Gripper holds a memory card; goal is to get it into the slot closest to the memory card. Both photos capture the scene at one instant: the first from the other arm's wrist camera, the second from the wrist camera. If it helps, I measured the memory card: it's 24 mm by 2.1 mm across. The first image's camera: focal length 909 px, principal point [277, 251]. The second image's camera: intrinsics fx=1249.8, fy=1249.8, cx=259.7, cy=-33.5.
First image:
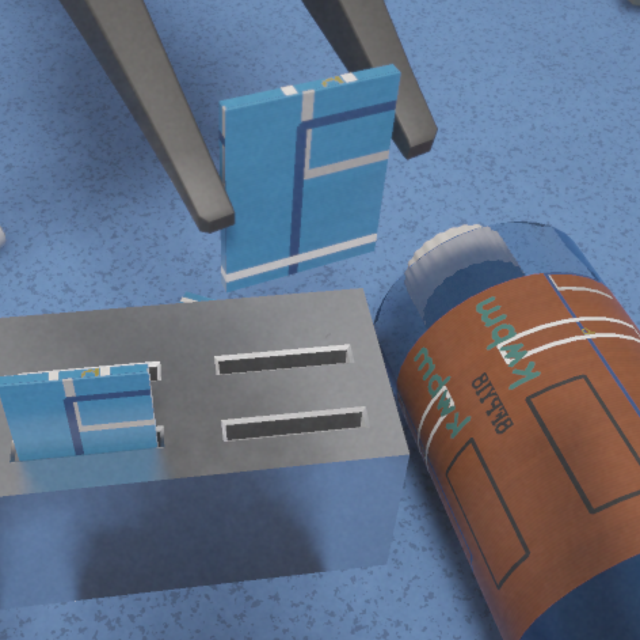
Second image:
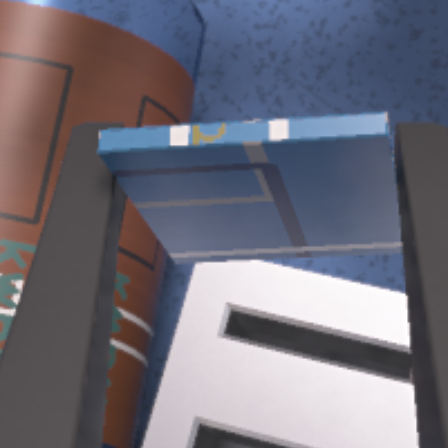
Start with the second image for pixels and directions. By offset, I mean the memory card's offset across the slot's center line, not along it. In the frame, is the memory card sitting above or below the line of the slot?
Above
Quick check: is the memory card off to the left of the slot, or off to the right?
It's off to the right.
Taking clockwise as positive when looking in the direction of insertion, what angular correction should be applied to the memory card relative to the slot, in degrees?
15°
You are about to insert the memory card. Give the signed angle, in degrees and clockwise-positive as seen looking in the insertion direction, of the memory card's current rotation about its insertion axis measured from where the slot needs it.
-15°
